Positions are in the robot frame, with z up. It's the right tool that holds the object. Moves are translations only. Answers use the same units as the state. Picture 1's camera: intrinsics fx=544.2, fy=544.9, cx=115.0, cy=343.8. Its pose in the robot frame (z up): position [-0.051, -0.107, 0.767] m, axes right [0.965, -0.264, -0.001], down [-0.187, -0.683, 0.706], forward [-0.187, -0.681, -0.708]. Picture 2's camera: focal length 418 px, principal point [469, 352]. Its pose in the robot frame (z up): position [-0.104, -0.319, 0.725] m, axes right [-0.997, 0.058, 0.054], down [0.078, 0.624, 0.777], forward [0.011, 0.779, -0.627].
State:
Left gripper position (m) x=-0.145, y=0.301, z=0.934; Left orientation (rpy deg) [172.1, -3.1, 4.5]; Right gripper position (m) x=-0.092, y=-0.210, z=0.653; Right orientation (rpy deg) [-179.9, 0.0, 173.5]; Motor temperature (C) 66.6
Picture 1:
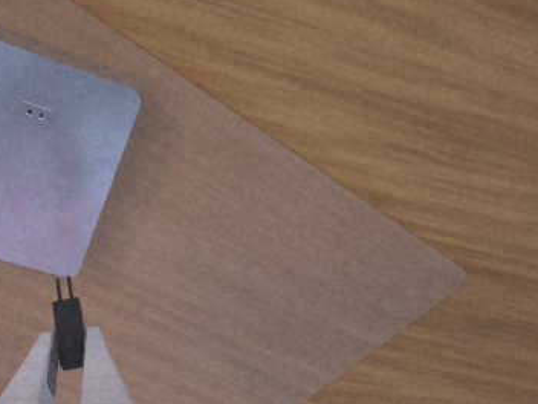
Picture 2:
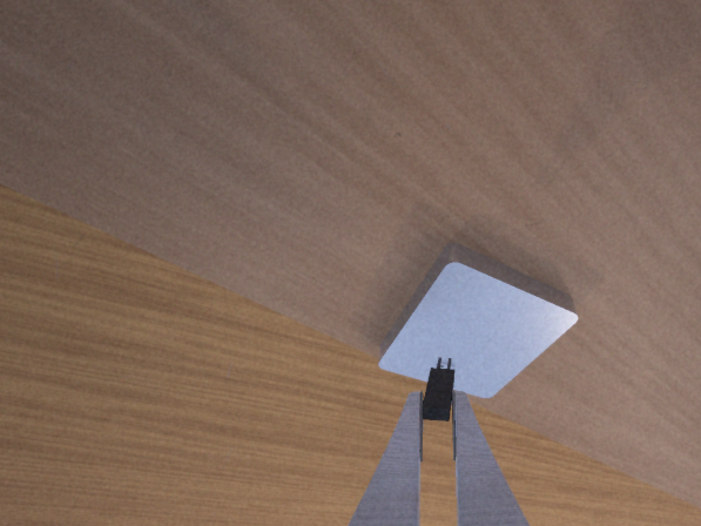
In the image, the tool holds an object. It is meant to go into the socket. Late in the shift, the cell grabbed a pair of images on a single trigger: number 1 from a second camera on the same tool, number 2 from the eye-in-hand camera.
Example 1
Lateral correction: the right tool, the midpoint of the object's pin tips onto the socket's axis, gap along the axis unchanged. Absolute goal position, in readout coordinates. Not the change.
x=-0.088, y=-0.170, z=0.653
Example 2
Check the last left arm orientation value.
[172.1, -3.1, 4.5]
